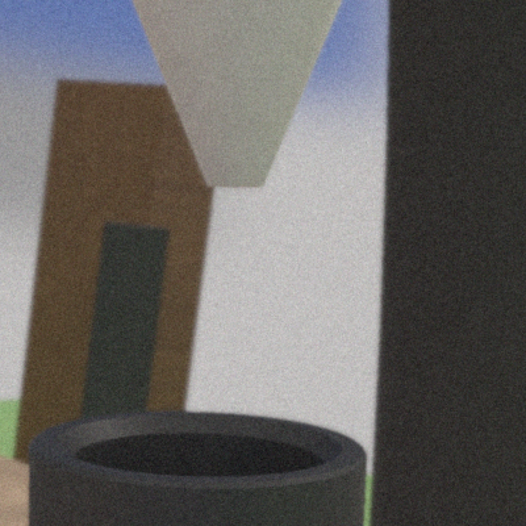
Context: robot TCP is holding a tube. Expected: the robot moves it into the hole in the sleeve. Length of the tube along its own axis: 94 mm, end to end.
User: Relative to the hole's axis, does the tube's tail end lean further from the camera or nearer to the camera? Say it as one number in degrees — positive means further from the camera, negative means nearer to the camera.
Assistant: 1
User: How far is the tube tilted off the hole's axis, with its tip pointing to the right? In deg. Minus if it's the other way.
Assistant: 2
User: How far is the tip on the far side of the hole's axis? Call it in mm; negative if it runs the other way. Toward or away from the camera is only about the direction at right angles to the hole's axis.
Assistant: -4.3
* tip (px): x=235, y=186
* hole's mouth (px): x=199, y=441
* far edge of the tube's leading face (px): x=235, y=187
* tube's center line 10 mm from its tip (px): x=236, y=69
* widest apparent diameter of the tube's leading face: 56 px
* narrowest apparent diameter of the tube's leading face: 1 px
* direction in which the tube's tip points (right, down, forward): [-0.01, 1.00, 0.09]
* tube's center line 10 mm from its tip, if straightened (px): x=239, y=69
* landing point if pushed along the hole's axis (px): x=226, y=453
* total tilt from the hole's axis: 2 degrees
